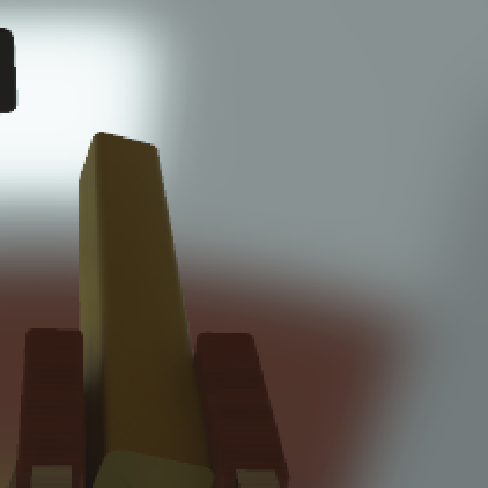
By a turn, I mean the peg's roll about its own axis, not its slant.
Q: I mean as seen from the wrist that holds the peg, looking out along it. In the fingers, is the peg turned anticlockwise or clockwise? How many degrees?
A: clockwise, 14°

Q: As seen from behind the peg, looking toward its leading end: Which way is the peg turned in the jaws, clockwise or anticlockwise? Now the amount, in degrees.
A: clockwise, 14°
